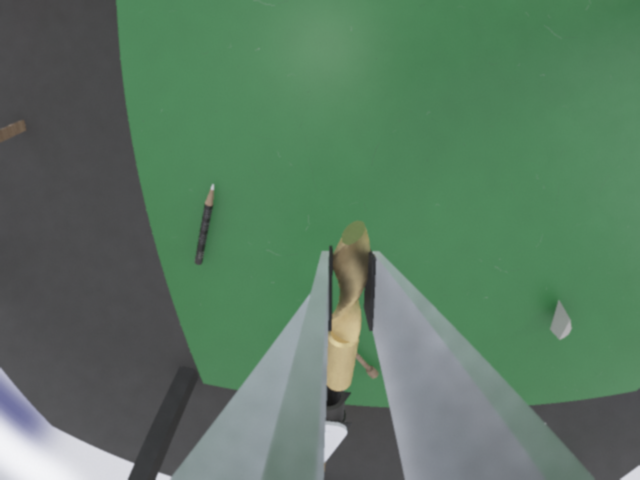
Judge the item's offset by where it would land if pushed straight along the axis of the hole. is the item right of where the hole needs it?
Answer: yes
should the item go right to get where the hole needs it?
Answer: no
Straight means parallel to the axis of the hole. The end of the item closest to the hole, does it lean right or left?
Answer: It leans left.
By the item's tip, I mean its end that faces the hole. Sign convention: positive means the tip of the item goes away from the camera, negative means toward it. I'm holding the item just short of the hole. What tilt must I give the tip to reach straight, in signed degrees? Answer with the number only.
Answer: -5.0
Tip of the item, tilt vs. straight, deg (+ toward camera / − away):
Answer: -5.0°
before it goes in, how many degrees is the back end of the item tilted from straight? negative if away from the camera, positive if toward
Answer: +5.0°
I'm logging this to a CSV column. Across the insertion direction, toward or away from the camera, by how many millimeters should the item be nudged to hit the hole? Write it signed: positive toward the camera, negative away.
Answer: -1
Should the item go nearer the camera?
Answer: No
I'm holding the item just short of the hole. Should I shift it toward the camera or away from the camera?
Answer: I should shift it away from the camera.
